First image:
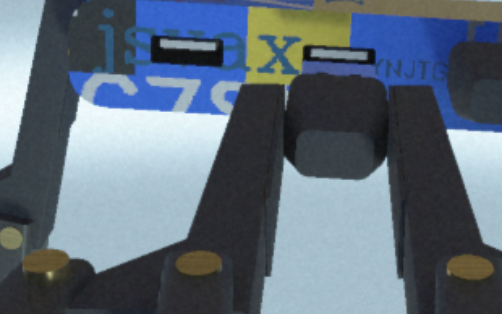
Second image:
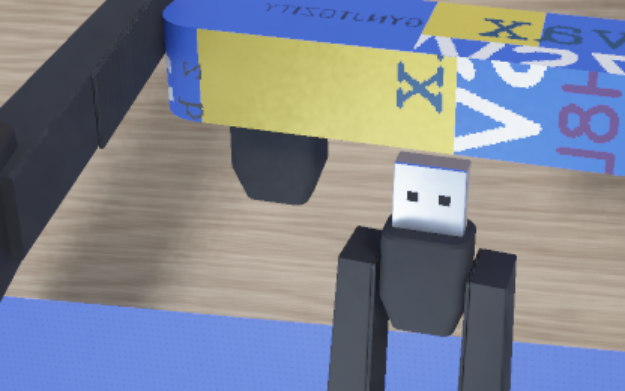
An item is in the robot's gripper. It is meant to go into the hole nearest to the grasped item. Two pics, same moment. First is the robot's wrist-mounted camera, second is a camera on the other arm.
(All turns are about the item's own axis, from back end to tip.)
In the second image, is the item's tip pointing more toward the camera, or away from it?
toward
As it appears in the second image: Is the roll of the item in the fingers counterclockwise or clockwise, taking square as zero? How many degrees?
3° counterclockwise
